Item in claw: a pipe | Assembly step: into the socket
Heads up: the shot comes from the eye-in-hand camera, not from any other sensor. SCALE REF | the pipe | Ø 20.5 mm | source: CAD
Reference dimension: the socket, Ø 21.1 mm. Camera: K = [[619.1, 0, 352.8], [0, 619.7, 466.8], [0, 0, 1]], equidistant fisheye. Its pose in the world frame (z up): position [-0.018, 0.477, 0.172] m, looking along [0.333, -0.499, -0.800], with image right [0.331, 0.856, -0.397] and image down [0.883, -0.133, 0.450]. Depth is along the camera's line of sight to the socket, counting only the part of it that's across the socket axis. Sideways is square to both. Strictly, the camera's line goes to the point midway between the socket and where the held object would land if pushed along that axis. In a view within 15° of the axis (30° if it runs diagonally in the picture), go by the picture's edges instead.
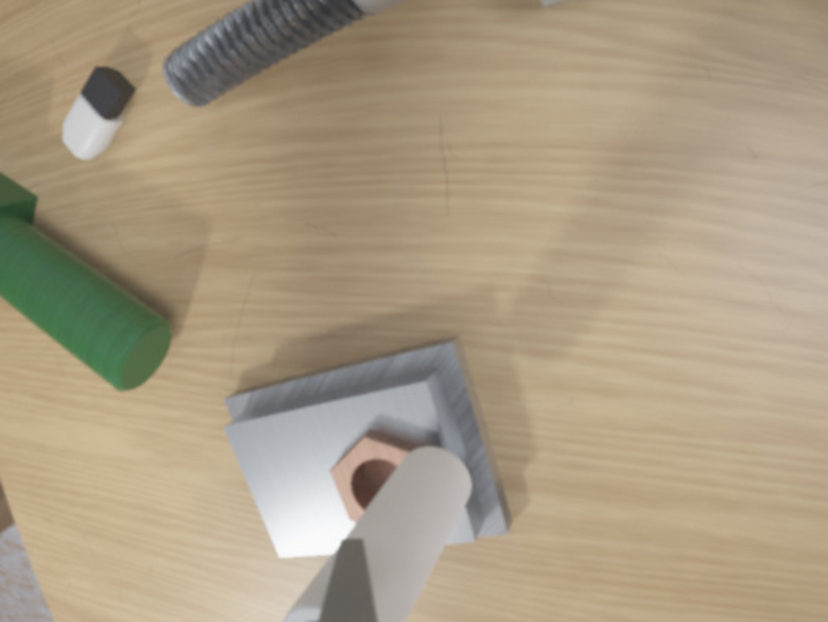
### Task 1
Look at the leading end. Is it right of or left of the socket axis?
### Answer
right

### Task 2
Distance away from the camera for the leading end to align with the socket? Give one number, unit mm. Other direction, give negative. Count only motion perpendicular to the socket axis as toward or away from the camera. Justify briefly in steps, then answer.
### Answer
Leading end at [434, 481], socket at [383, 490]
Gap along the axis ≈ 6.2 mm
Pushed straight in, it lands at [440, 470]
Its miss has a component of 49.3 px closer to the camera
Scale that way ≈ 2.88 px/mm
Offset = 49.3 / 2.88 = 17.1 mm
Answer: +17.1

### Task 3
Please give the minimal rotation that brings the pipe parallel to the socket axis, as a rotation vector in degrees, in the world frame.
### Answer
[0, 0, 0]

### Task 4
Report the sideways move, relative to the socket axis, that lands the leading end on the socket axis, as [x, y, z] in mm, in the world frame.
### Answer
[3.8, -19.7, 0.0]

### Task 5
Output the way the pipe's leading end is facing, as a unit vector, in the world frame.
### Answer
[0.00, 0.00, -1.00]

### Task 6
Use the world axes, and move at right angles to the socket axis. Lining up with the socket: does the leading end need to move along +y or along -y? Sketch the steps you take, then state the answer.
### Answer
Move right ≈ -10.4 mm, along [0.74, 0.67, 0.00]
Move farther from the camera ≈ 17.1 mm, along [0.67, -0.74, 0.00]
y: -10.4 × 0.67 + 17.1 × -0.74 = -19.6 mm
Answer: -y
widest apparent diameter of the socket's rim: 71 px
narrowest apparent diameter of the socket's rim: 57 px
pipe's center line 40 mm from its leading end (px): [380, 567]
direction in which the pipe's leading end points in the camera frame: [0.40, -0.45, 0.80]
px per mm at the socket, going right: 3.4
